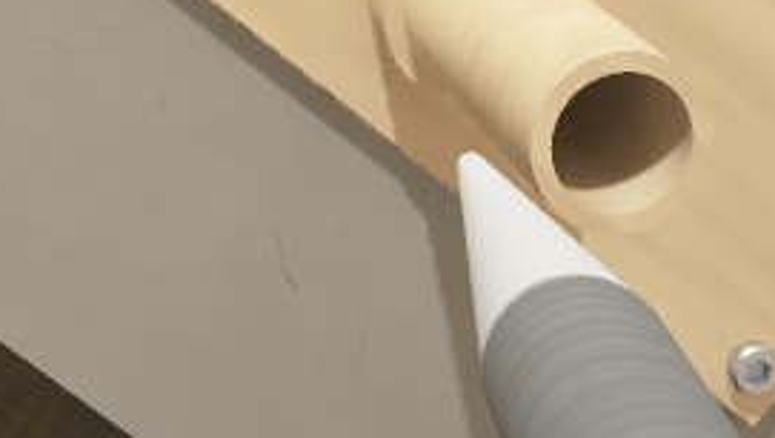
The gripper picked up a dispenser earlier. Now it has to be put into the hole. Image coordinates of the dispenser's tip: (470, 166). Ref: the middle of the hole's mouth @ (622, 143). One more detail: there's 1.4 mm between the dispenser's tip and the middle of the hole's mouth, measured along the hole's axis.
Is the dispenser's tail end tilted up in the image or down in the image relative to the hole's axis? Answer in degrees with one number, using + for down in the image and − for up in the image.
-3

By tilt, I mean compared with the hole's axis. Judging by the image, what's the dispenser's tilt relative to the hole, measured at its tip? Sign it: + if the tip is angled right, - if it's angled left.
8°

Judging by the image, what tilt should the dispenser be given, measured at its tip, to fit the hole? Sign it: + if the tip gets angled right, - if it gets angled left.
-8°

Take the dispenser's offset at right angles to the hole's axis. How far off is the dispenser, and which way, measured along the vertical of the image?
0.8 mm toward the bottom

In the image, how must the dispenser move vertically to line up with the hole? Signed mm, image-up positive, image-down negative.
+0.8 mm

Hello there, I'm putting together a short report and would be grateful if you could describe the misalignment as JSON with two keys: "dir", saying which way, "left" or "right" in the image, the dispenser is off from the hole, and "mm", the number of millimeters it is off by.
{"dir": "left", "mm": 13.2}

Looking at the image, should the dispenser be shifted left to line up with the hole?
No
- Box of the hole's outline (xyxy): [551, 71, 692, 214]
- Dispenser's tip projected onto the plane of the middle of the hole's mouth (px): (465, 159)
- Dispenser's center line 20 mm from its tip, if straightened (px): (561, 275)
